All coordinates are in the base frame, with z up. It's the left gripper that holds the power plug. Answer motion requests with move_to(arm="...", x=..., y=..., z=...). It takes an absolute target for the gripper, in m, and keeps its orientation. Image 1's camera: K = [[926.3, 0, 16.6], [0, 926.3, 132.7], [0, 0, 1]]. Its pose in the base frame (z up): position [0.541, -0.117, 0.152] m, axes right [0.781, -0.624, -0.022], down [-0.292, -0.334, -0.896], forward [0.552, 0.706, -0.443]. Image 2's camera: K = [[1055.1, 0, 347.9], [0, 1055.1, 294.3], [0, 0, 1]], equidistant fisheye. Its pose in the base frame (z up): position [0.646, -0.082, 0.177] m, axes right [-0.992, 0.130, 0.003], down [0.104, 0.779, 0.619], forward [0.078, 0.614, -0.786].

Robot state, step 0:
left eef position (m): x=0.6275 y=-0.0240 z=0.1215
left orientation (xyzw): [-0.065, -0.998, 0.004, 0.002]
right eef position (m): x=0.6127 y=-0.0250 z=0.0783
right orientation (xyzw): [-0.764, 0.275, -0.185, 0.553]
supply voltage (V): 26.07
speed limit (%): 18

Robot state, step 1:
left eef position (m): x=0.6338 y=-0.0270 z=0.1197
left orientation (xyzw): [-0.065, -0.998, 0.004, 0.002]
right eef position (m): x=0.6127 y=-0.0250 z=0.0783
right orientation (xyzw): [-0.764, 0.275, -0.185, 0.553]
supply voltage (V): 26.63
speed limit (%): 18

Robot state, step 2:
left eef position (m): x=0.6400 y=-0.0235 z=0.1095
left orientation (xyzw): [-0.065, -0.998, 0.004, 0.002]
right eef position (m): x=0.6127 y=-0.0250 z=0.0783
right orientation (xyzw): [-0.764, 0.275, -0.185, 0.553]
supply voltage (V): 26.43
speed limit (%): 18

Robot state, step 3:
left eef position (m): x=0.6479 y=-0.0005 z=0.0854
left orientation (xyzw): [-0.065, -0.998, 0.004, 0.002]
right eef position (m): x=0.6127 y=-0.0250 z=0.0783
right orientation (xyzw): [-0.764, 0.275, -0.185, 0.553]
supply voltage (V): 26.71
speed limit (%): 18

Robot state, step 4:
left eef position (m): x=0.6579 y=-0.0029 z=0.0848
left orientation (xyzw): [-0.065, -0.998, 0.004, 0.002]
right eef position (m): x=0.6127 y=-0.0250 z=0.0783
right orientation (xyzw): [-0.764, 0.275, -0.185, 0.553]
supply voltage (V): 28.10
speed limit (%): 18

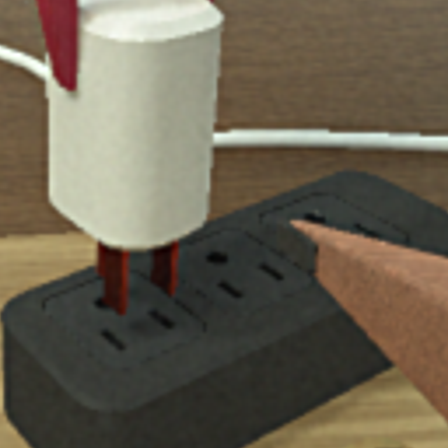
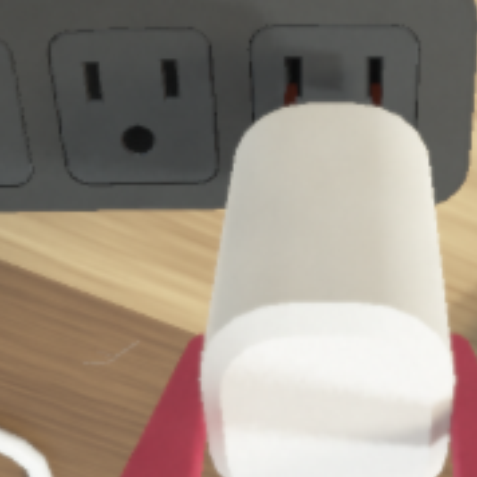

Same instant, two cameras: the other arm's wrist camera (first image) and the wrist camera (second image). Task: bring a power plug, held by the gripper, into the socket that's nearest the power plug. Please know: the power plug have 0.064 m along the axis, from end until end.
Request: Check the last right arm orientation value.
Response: [-0.764, 0.275, -0.185, 0.553]

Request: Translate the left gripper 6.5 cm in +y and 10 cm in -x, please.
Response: move_to(arm="left", x=0.5579, y=0.0621, z=0.0848)
